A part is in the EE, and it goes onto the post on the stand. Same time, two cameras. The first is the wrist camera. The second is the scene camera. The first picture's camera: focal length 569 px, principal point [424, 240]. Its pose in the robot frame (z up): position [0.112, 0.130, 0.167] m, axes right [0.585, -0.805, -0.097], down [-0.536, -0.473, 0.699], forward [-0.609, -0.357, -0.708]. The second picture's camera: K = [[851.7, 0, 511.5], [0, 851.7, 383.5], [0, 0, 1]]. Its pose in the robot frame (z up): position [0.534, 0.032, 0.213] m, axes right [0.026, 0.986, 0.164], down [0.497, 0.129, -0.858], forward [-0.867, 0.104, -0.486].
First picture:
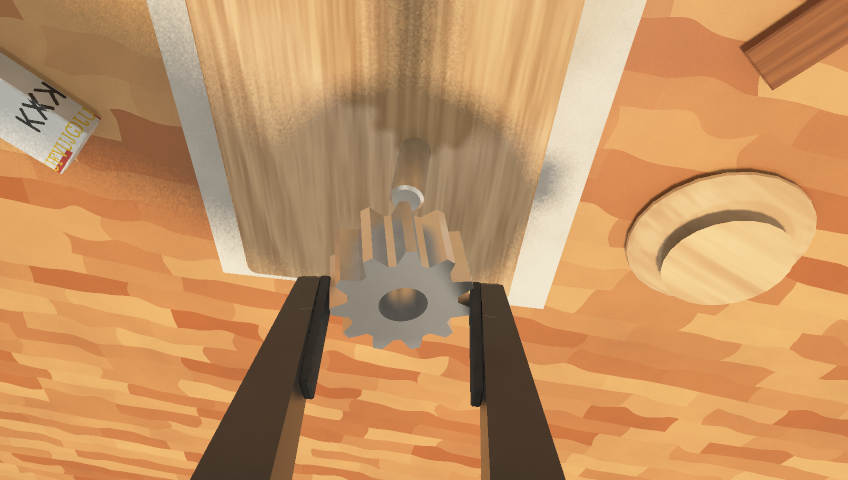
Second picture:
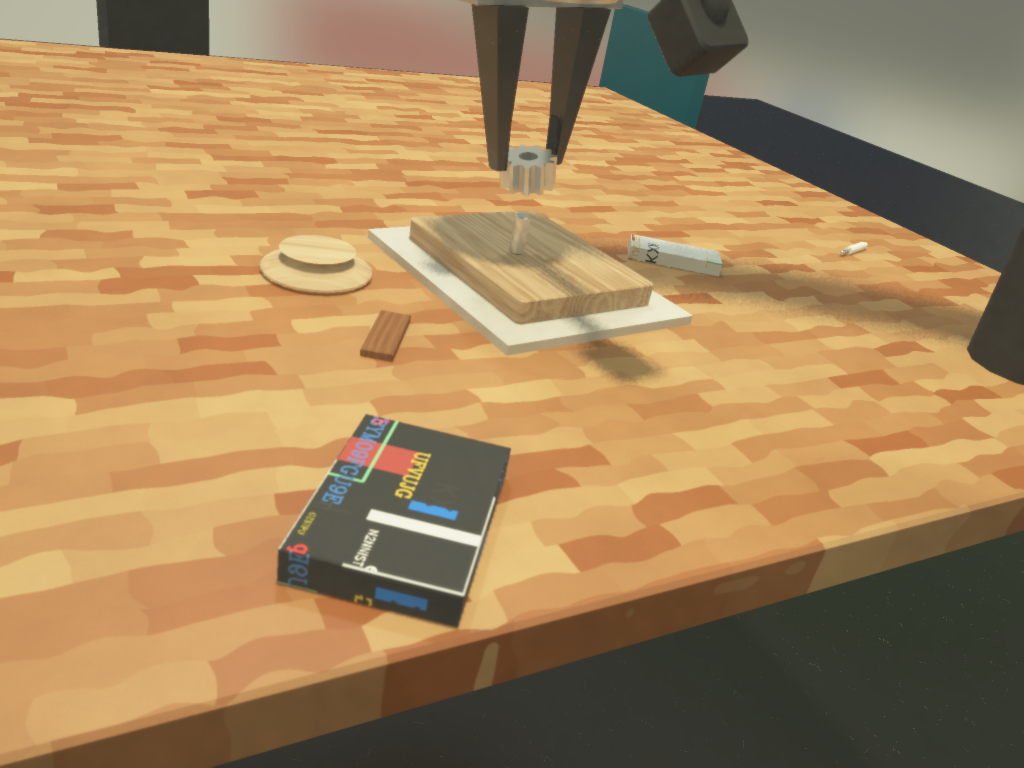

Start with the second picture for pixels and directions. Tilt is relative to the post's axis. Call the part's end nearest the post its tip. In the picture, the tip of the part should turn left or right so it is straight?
left
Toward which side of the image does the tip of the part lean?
Right
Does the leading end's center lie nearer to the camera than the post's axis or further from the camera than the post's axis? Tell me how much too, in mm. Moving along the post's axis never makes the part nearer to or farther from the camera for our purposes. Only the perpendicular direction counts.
1 mm further
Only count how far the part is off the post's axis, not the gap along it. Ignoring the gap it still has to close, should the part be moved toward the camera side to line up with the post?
Yes
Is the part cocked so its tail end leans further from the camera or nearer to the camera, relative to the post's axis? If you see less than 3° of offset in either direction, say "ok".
Nearer
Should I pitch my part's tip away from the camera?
No.
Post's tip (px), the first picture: [406, 200]
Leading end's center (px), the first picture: [397, 253]
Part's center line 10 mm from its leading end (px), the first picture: [400, 281]
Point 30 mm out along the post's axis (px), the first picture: [391, 279]
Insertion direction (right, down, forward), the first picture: [0.10, -0.70, 0.71]
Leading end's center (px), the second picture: [527, 183]
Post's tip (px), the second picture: [522, 215]
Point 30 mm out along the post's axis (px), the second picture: [531, 168]
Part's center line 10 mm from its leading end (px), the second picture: [527, 168]
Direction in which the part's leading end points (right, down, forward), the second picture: [-0.02, 0.78, 0.63]
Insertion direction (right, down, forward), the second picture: [-0.16, 0.86, 0.49]
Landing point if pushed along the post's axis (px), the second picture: [521, 214]
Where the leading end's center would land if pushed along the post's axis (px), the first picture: [406, 203]
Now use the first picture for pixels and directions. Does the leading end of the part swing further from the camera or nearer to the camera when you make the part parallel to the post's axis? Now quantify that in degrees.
5° nearer
